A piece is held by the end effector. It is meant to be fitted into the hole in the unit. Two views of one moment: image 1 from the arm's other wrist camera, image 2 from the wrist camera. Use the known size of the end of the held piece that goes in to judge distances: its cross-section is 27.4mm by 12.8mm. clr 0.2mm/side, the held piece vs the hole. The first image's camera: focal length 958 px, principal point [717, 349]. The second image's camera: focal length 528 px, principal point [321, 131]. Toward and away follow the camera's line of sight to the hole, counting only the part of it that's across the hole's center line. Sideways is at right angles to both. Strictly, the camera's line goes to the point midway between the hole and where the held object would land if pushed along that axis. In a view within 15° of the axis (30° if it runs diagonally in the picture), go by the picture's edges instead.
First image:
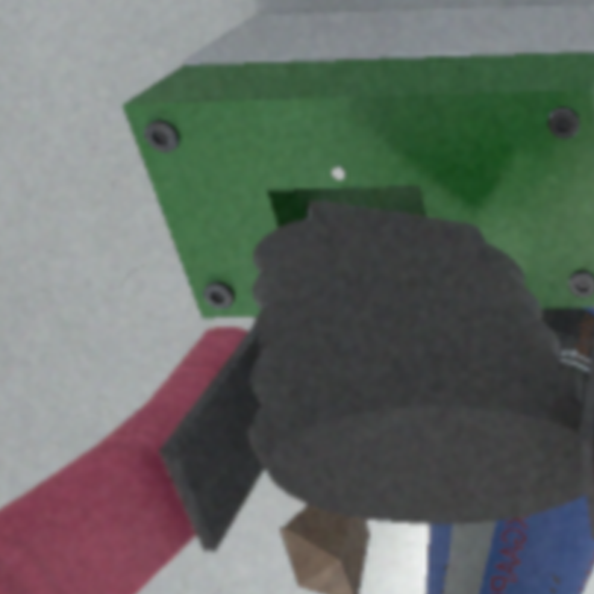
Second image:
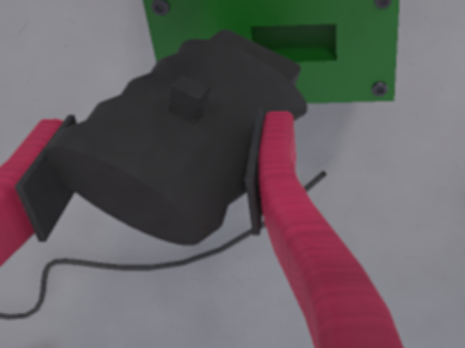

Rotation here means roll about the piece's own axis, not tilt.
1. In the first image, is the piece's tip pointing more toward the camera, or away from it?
away

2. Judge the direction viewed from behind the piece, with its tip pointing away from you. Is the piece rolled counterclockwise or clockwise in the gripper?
clockwise

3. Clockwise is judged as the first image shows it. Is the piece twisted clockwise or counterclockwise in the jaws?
clockwise

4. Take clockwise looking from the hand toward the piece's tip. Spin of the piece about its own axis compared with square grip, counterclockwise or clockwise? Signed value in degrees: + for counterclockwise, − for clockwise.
-20
